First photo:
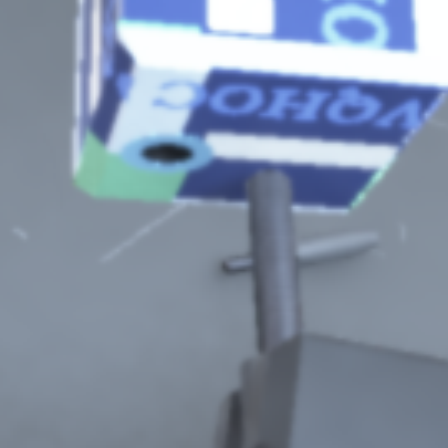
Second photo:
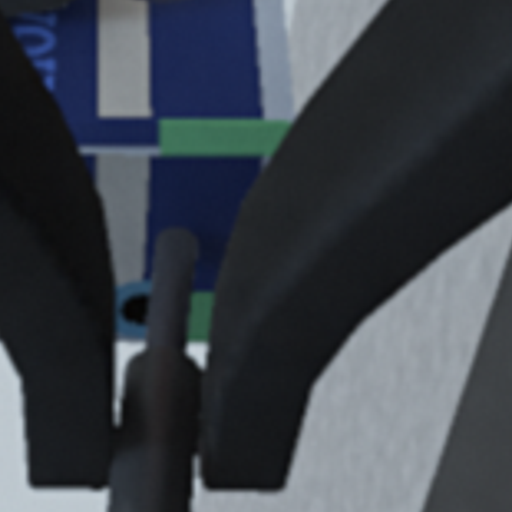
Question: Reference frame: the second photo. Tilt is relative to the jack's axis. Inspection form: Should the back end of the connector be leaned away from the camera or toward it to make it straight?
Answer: The back end should be leaned 2° away from the camera.
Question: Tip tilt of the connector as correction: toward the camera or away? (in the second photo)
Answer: As correction, the tip should be tilted 2° toward the camera.
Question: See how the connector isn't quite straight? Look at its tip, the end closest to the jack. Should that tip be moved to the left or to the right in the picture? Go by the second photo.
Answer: Left
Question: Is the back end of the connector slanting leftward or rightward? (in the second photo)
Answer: It slants leftward.
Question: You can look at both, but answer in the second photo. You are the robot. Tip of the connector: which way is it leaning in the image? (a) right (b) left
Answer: a
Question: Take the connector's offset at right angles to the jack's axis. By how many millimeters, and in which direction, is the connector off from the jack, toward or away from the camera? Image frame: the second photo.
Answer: 9.5 mm toward the camera
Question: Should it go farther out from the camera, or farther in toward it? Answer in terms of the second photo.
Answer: Farther out from the camera, 9.5 mm.
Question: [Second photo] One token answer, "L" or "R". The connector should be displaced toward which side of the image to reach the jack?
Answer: L
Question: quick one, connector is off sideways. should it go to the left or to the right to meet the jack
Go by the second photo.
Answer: to the left
